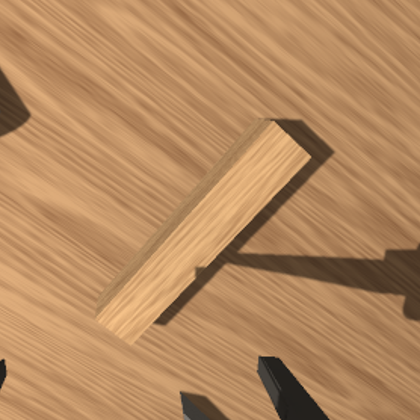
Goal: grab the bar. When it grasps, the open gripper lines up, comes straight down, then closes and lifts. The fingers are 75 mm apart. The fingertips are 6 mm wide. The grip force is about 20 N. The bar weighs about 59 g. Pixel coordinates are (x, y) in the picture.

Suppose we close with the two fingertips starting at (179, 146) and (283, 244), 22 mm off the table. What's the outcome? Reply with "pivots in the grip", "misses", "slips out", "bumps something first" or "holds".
holds
